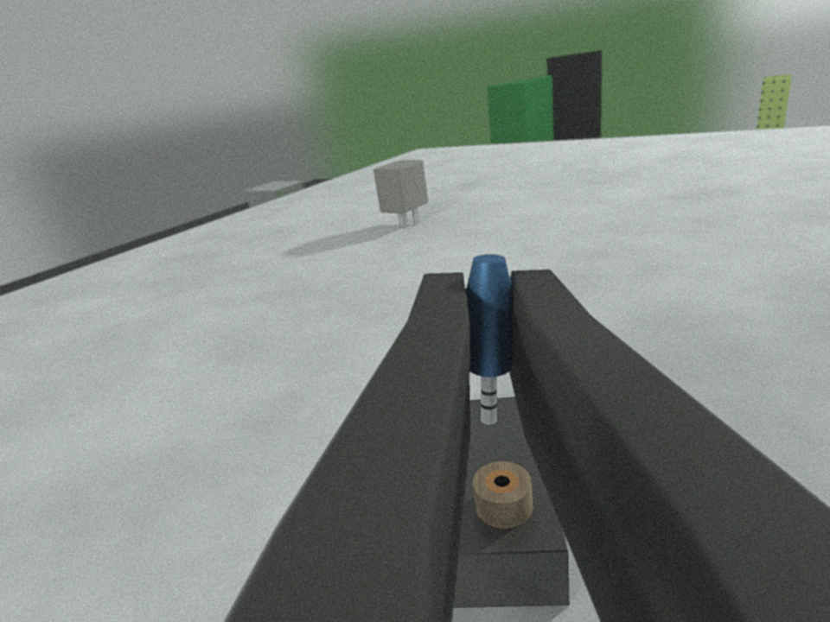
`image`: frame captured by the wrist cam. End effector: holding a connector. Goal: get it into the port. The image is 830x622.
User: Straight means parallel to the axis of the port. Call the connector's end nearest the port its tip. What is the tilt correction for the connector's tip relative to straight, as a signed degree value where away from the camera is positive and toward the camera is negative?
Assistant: +2°

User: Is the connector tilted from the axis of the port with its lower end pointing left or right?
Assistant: left

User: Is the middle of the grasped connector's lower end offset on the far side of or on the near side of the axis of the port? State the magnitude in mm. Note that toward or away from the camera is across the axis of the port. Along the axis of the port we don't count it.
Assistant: 1.3 mm to the far side

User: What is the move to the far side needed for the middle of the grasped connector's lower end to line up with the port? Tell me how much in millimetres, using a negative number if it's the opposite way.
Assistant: -1.3

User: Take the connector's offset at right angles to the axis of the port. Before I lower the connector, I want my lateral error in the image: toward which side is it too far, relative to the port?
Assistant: The left.

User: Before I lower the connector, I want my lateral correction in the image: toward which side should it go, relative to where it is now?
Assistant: The right.
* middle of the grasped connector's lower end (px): (488, 421)
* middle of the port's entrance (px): (501, 481)
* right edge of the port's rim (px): (510, 480)
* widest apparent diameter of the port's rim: 17 px
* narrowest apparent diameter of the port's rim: 12 px
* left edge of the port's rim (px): (493, 481)
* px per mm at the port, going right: 4.4
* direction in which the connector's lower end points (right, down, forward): [0.05, 0.92, 0.38]
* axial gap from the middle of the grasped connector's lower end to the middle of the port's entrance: 16.1 mm
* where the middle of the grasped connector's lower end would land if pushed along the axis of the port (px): (494, 477)
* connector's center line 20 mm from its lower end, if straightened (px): (481, 342)
